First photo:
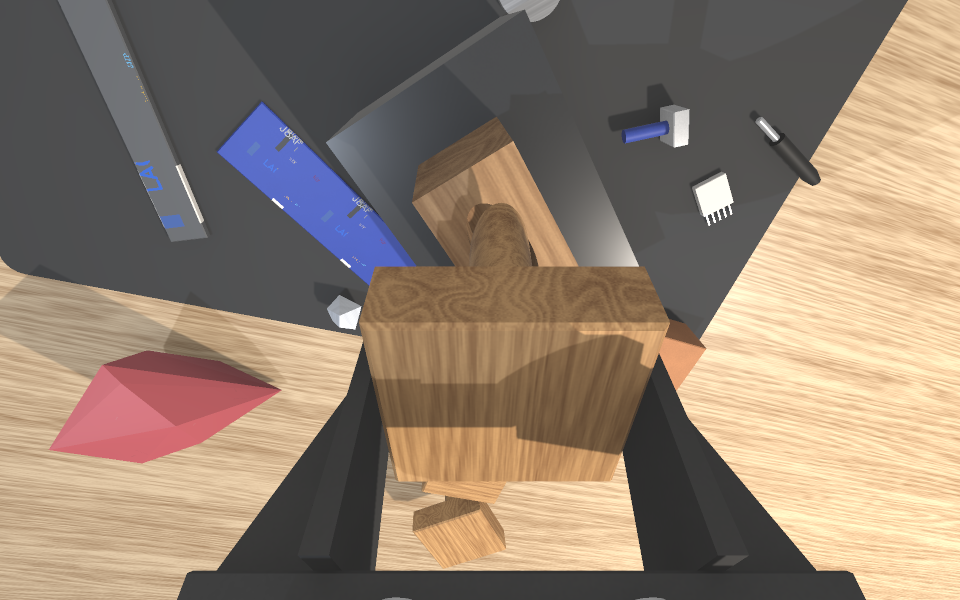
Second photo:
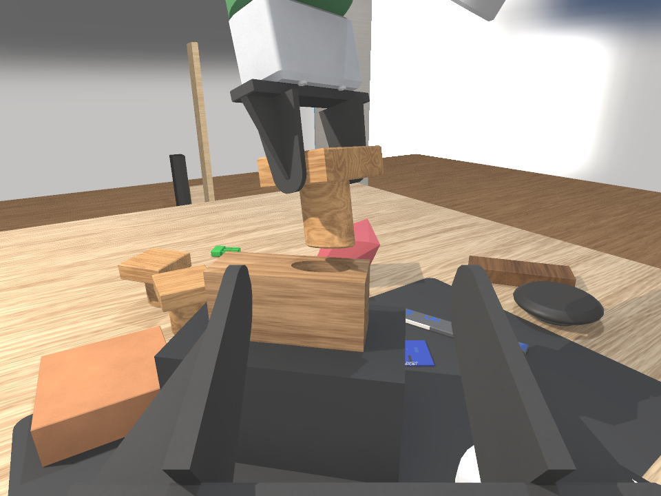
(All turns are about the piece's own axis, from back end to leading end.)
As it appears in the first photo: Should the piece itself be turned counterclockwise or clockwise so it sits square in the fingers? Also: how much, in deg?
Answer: 0 degrees
